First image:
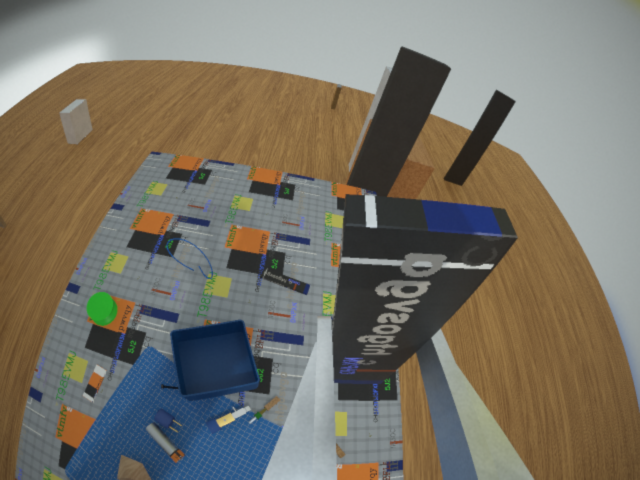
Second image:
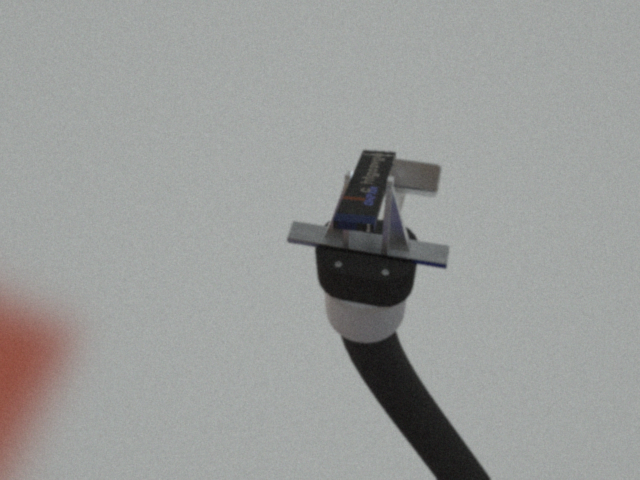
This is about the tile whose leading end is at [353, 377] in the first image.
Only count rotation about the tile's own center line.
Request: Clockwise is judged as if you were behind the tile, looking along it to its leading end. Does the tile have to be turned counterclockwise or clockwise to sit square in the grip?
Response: Counterclockwise
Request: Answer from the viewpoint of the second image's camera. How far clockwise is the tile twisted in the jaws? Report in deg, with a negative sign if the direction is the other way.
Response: -4
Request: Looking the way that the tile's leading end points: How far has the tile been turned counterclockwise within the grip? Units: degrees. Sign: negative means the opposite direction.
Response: -4
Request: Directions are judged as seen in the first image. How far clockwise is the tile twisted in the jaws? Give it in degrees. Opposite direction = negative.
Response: 4
